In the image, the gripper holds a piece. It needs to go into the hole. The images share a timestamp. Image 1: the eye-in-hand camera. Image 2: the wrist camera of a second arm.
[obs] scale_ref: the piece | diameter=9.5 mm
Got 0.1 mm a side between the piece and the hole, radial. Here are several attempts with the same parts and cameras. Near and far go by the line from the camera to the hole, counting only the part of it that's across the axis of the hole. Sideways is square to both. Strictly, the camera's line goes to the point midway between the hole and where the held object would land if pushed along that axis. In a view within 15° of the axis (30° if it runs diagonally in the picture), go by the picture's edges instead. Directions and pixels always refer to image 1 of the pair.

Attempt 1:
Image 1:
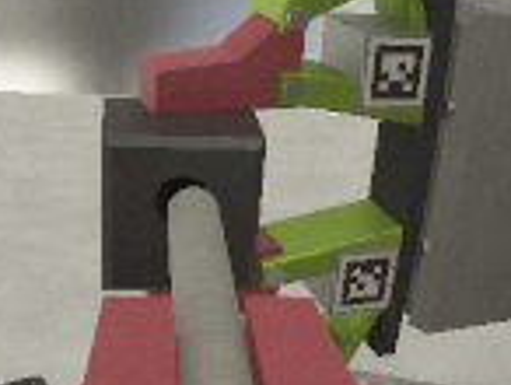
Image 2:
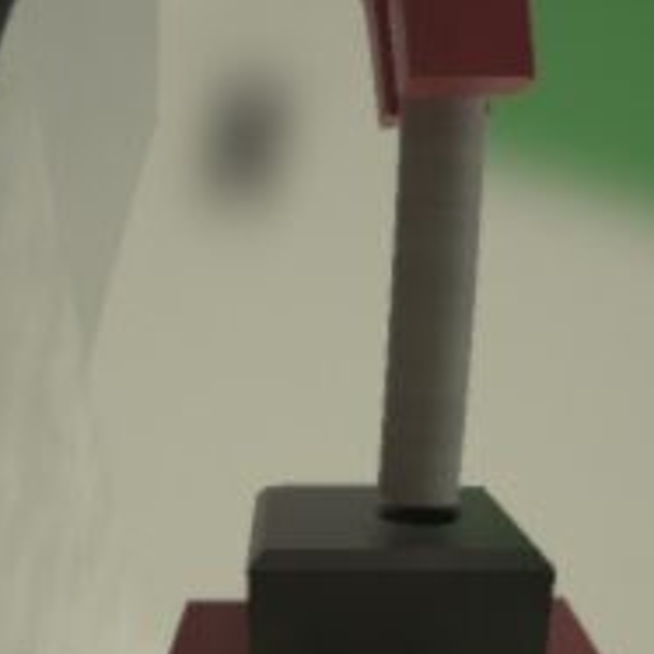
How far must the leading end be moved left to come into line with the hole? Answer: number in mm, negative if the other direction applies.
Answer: 1.7

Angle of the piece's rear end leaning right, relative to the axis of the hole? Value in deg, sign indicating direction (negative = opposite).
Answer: -1

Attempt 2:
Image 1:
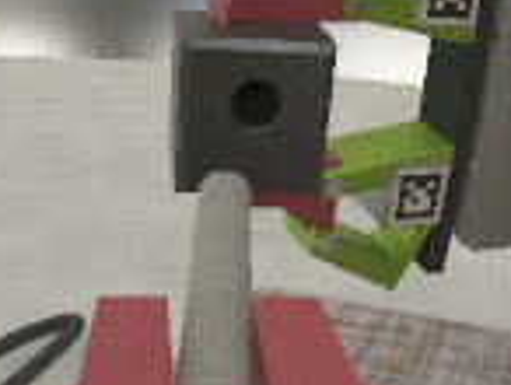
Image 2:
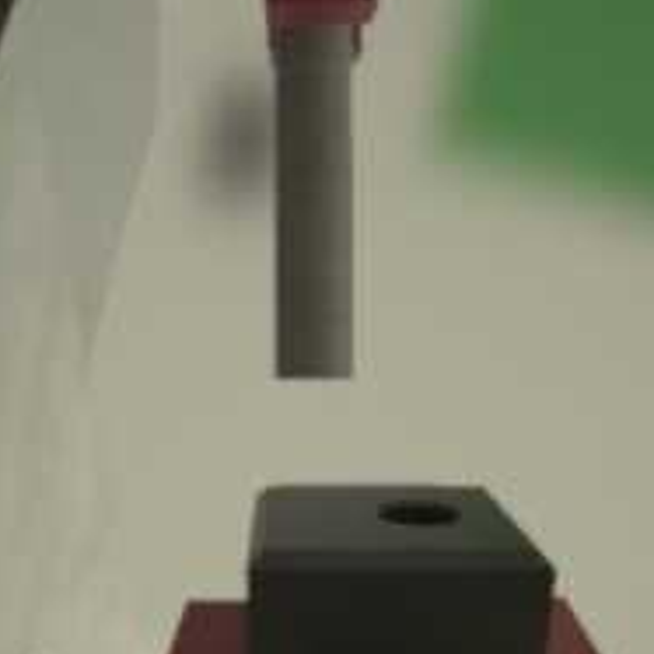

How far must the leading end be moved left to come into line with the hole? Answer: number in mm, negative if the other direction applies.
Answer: -11.2

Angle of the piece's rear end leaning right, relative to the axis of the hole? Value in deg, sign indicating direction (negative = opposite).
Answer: -7

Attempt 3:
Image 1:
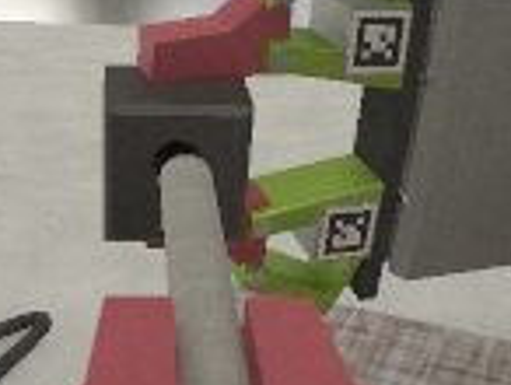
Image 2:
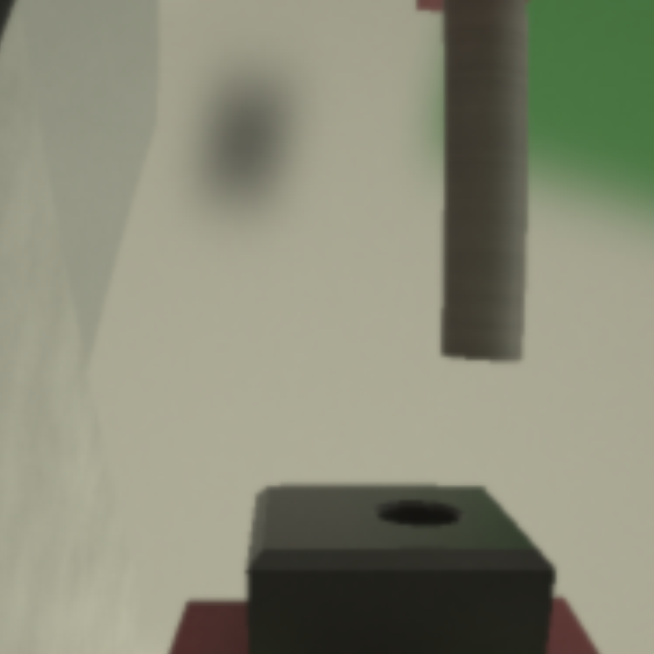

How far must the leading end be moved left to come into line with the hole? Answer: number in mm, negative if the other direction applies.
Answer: 1.3

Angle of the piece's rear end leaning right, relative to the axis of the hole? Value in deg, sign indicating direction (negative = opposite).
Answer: 0
